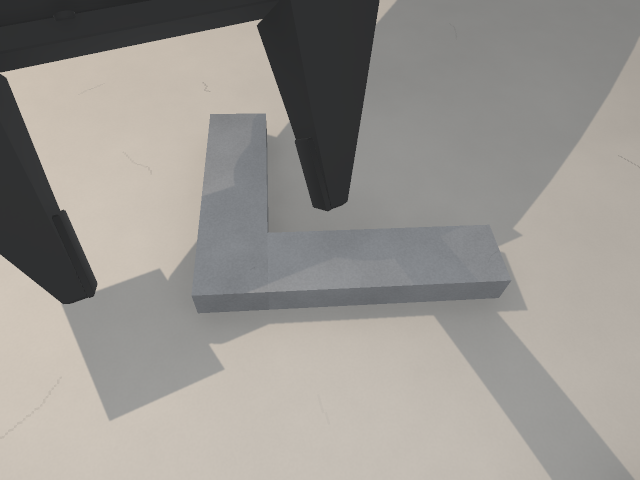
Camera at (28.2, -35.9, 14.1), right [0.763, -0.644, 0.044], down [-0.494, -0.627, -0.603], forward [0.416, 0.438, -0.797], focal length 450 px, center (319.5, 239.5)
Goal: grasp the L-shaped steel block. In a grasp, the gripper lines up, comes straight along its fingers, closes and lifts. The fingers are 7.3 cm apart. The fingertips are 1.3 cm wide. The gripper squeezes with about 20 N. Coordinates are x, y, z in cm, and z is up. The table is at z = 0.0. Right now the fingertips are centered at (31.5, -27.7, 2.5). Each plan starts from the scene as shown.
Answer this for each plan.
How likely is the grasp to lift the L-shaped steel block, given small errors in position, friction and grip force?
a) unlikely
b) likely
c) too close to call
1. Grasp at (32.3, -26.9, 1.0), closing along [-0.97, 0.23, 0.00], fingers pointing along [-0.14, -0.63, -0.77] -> c
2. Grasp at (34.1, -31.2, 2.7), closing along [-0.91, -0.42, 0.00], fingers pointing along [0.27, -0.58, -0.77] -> a
